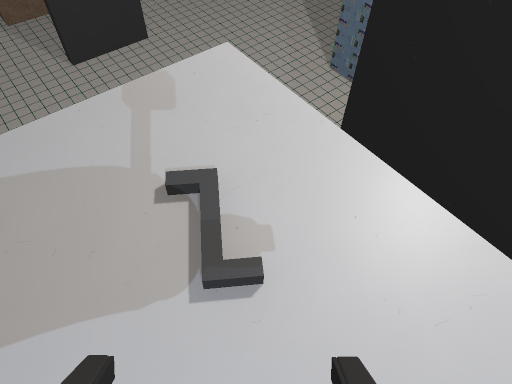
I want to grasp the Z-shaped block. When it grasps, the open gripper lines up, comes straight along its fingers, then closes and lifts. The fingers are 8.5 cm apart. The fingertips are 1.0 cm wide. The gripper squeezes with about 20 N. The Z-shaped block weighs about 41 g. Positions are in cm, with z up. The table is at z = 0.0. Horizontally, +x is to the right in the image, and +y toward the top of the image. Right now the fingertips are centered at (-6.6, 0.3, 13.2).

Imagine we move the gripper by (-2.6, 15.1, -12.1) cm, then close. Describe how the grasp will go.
It's held firmly, and lifts cleanly.
